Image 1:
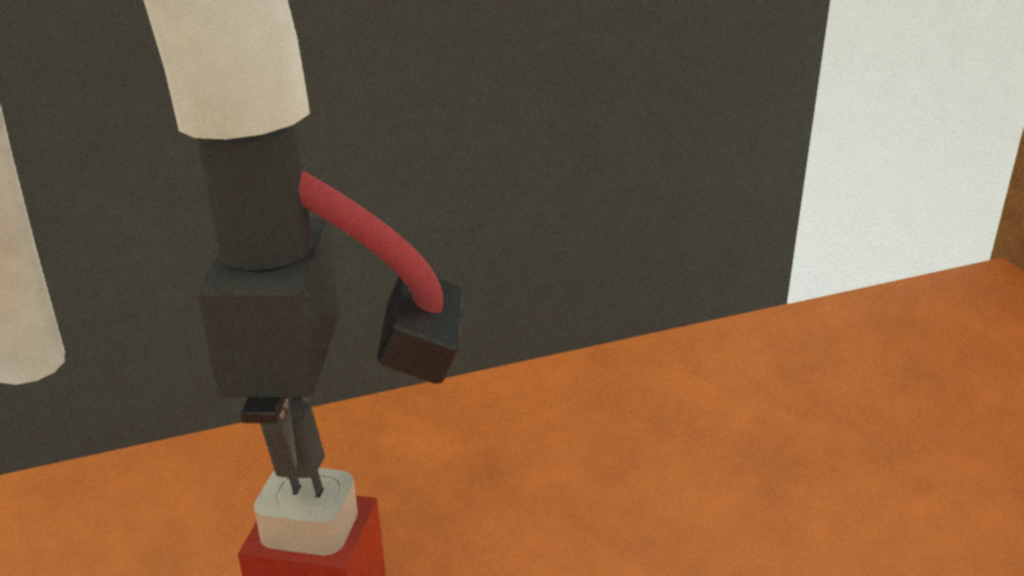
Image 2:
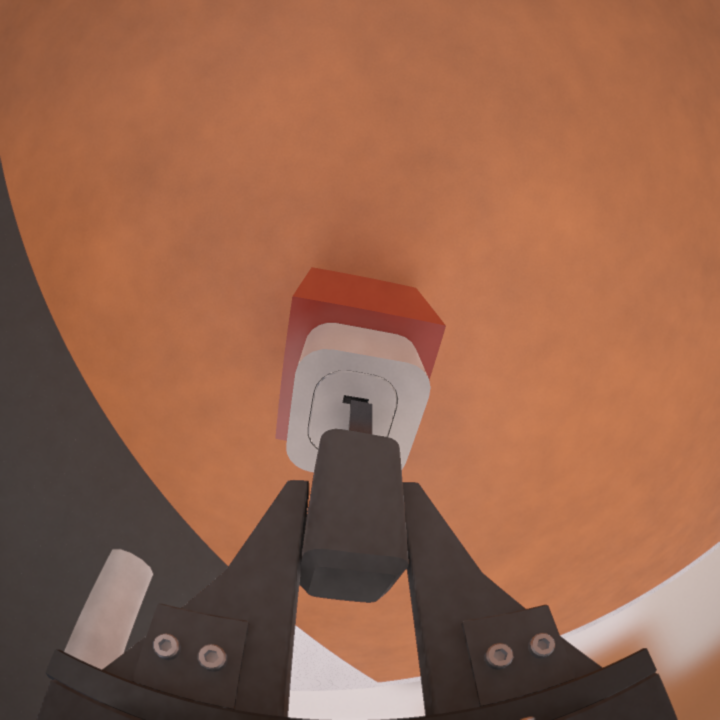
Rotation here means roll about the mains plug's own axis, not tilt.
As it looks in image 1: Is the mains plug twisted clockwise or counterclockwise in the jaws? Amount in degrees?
Clockwise, 9 deg
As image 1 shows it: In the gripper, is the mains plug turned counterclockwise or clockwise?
Clockwise
